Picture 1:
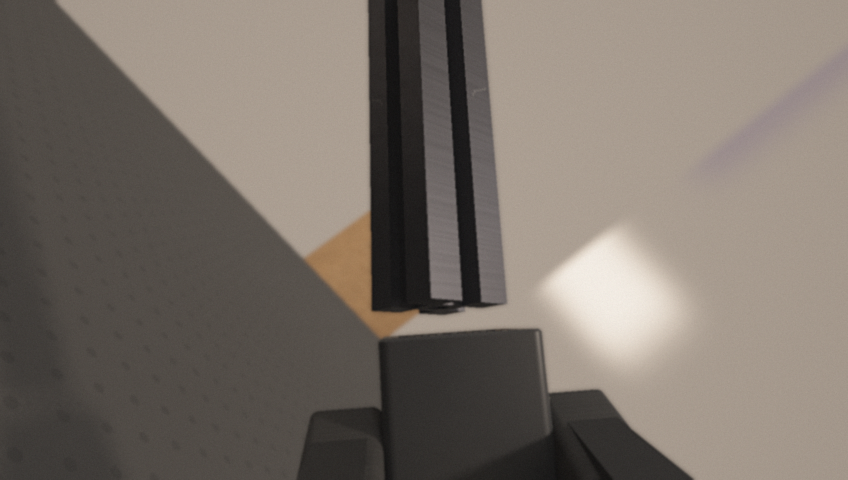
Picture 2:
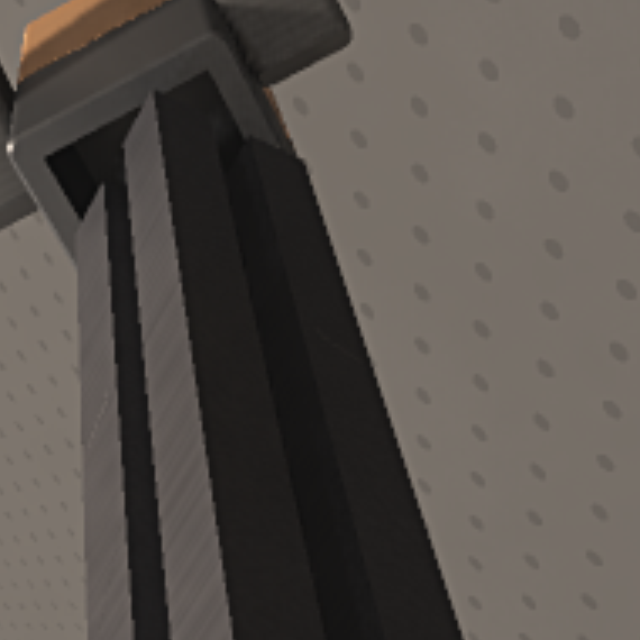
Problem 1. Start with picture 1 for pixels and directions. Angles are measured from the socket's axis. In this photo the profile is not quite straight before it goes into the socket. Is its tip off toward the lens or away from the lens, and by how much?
Toward the lens, 6°
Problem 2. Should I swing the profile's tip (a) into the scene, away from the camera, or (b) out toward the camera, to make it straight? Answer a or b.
a
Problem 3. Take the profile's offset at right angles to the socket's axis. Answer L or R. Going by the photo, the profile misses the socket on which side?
L
